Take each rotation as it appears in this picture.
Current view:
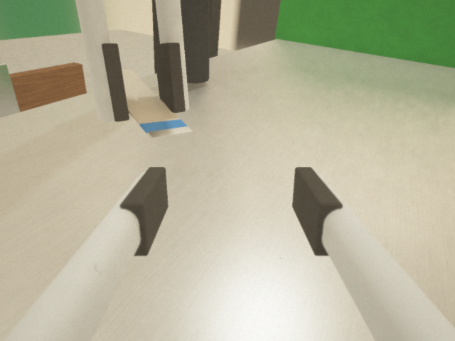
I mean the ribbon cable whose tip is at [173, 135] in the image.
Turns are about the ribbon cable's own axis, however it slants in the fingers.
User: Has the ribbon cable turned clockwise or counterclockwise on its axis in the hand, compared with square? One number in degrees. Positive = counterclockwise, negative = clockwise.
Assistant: -9
